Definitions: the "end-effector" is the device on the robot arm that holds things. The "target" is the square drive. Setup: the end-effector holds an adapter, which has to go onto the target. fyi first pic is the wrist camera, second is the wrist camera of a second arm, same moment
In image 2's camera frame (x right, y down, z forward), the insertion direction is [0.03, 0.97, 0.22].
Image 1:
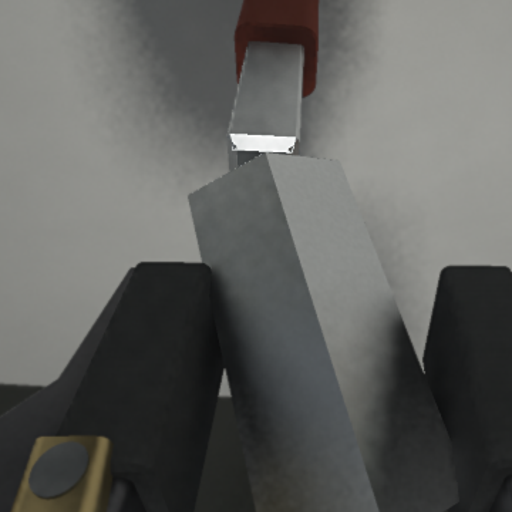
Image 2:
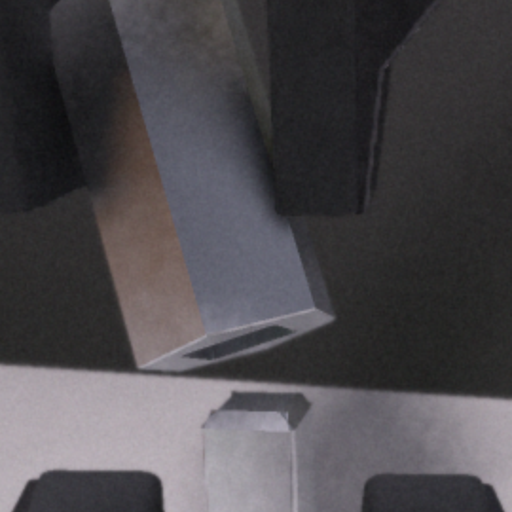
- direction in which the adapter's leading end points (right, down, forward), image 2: [0.29, 0.95, -0.12]
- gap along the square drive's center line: 0.83 cm
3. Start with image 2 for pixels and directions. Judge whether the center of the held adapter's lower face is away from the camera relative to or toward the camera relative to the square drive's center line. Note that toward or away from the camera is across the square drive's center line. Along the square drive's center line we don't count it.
toward
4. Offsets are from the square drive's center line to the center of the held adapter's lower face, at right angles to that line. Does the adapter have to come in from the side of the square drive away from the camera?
No
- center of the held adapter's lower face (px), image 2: (241, 343)
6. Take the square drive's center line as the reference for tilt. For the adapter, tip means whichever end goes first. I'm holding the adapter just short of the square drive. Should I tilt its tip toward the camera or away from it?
Away from the camera.
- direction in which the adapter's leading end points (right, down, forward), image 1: [-0.34, -0.83, 0.44]
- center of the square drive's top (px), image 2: (257, 401)
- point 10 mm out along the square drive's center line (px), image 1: (257, 209)
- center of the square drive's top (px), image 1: (262, 169)
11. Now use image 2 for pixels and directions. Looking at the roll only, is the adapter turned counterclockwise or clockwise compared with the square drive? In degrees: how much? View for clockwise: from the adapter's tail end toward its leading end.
counterclockwise, 2°
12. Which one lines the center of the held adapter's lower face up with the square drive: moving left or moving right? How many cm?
right, 0.18 cm
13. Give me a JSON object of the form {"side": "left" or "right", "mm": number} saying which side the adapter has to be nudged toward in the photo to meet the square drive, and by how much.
{"side": "right", "mm": 1.8}
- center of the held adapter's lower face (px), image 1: (267, 197)
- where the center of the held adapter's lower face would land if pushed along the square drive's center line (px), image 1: (271, 164)
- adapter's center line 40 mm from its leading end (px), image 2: (160, 68)
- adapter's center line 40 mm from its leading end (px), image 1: (345, 454)
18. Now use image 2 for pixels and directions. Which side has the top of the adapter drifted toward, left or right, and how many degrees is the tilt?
Left, 13°
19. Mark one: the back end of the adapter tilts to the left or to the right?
left
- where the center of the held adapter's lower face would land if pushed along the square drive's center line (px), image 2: (244, 403)
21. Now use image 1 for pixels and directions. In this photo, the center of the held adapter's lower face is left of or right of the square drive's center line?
right
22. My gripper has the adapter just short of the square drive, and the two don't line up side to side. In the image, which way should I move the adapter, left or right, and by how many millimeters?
Left, 1.4 mm
